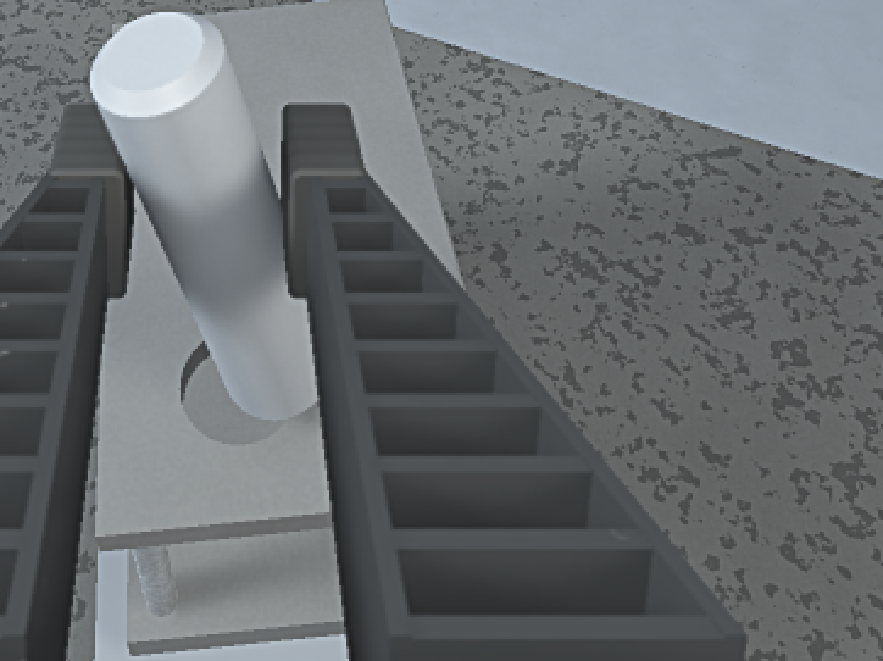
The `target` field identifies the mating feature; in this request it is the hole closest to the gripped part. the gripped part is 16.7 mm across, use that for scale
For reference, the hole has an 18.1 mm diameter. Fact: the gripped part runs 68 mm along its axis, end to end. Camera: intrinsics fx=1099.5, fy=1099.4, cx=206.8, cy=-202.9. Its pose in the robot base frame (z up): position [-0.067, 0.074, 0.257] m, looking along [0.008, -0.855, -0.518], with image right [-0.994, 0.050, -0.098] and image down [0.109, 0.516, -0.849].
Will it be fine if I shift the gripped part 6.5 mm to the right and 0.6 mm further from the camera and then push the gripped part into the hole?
Not yet. That move goes the wrong way. Tilt the gripped part's back end 10 deg to the right, pivoting on its bottom. Shift the gripped part 6.5 mm to the left and 0.6 mm further from the camera. Then push it straight in.
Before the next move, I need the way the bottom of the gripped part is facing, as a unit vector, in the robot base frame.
[-0.17, 0.01, -0.99]
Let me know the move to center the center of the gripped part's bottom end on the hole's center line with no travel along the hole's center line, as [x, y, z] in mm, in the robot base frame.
[6.6, -0.4, 0.0]
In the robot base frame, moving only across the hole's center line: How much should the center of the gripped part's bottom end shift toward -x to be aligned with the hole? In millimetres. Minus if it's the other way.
-6.6
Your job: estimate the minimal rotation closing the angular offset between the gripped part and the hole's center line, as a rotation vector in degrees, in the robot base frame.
[-1, -10, 0]
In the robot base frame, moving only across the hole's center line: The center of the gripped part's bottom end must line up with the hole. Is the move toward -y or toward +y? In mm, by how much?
0.4 mm -y
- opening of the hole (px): (239, 384)
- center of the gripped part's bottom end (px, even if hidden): (281, 370)
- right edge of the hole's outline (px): (298, 376)
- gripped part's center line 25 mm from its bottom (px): (240, 268)
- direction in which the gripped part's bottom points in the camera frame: [0.26, 0.82, 0.50]
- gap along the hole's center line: 3.0 mm
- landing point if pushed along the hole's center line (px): (282, 382)
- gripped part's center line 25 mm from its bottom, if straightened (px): (269, 265)
